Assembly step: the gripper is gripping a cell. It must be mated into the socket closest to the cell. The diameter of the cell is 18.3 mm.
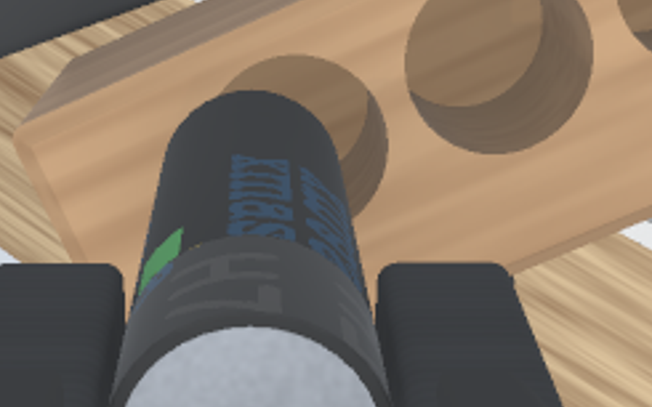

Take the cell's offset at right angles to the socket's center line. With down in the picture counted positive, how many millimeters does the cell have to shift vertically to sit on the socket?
-2.8 mm

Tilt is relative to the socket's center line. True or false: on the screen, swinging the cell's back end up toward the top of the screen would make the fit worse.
False

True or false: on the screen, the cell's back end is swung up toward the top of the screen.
False

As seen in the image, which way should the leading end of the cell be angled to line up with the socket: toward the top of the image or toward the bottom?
bottom

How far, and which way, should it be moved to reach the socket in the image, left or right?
4.5 mm right

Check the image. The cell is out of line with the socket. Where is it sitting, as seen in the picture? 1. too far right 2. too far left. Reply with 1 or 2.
2
